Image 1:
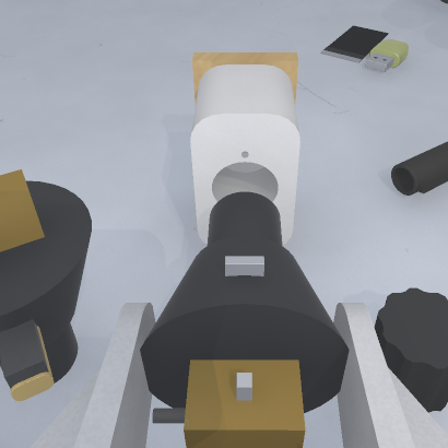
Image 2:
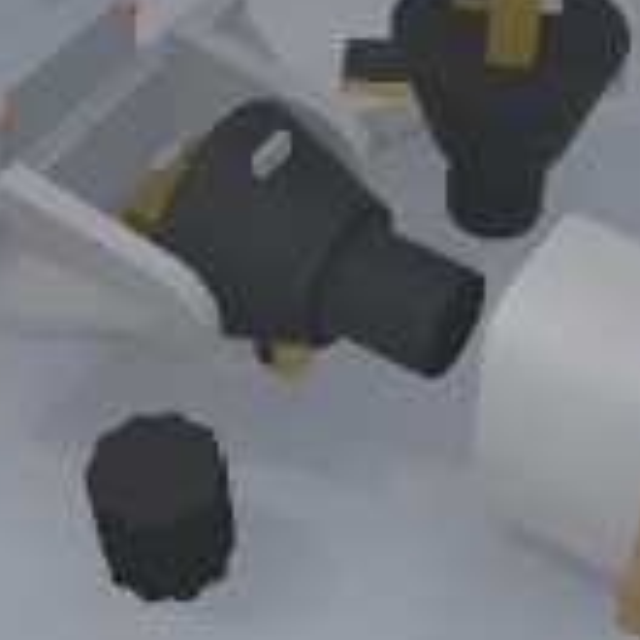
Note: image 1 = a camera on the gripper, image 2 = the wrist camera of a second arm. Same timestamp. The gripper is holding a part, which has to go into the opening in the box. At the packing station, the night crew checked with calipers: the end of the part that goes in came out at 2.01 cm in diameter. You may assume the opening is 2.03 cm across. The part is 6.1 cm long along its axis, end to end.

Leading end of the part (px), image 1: (244, 217)
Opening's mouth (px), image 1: (245, 188)
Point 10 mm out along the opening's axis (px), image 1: (245, 210)
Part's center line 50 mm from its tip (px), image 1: (244, 383)
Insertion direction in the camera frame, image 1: [0.00, -0.61, 0.79]
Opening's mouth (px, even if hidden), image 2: (524, 360)
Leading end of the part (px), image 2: (456, 327)
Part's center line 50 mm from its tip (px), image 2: (213, 210)
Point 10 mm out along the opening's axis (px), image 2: (471, 335)
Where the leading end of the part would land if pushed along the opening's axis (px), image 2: (524, 360)
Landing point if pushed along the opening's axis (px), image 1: (244, 188)
